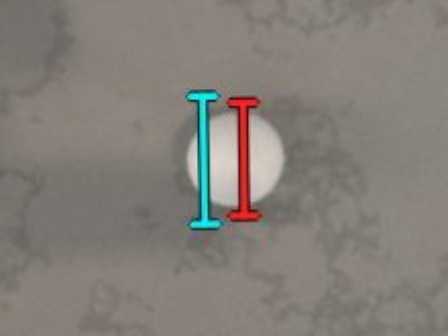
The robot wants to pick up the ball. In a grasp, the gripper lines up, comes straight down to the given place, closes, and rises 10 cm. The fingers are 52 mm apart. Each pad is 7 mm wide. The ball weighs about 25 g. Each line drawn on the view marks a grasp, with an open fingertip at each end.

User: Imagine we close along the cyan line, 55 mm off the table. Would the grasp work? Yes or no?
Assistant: No
